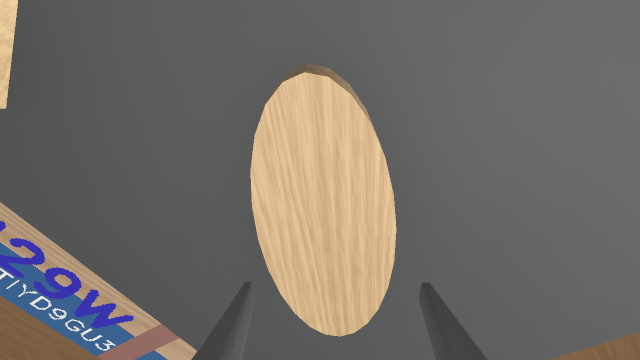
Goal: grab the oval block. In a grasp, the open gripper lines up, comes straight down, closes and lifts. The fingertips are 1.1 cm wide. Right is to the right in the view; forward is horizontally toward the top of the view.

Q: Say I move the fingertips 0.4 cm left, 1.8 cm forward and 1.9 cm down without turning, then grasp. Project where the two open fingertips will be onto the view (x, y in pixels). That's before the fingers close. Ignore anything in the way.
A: (248, 223) and (404, 223)

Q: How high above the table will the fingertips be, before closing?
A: 1.0 cm

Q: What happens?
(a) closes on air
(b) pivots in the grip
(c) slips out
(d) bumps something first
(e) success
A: e

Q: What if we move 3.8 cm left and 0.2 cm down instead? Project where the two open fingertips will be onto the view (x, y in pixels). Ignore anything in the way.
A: (160, 283) and (321, 284)

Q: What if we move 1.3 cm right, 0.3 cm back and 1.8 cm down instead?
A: (292, 263) and (439, 264)

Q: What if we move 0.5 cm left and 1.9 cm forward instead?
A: (236, 252) and (414, 253)

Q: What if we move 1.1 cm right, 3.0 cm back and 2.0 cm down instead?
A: (289, 301) and (422, 302)
